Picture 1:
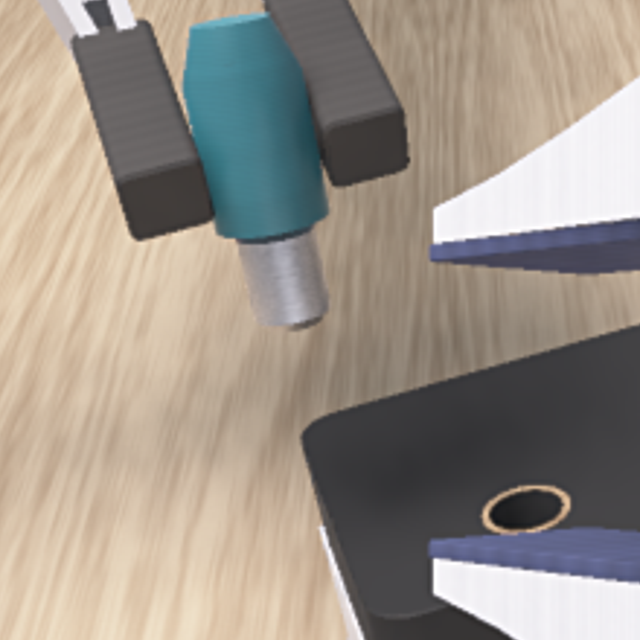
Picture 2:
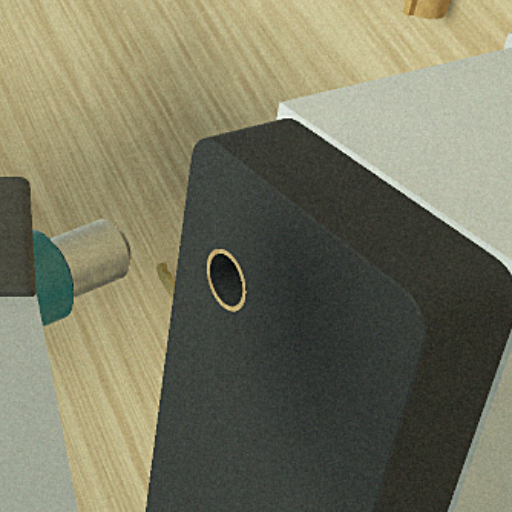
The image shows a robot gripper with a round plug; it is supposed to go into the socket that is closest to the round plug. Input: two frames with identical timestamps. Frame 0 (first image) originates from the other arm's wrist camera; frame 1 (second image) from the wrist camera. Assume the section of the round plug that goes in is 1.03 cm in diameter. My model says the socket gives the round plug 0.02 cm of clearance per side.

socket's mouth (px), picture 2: (226, 280)
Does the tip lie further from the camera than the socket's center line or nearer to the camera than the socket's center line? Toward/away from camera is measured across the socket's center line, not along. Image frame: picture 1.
further
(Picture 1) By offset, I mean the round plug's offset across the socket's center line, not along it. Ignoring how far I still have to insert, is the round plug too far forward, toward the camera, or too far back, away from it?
It's too far back.
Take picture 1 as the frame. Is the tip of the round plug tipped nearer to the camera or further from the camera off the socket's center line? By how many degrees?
6° nearer
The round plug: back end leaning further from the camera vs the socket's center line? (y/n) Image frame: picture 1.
yes
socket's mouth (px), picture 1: (526, 509)
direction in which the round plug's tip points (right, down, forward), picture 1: [0.14, 0.92, 0.37]
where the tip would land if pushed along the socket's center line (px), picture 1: (349, 526)
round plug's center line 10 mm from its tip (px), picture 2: (67, 265)
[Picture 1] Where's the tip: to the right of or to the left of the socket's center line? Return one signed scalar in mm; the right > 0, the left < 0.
-25
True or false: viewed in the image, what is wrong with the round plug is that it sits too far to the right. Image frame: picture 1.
False
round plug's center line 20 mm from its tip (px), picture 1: (263, 175)
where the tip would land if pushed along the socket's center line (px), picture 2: (276, 201)
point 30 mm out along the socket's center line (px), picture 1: (488, 317)
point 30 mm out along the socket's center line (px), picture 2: (92, 320)
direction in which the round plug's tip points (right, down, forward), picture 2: [0.86, -0.32, 0.41]
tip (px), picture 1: (295, 323)
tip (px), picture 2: (117, 245)
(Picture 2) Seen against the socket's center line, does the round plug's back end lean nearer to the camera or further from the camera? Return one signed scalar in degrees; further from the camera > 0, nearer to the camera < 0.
-2
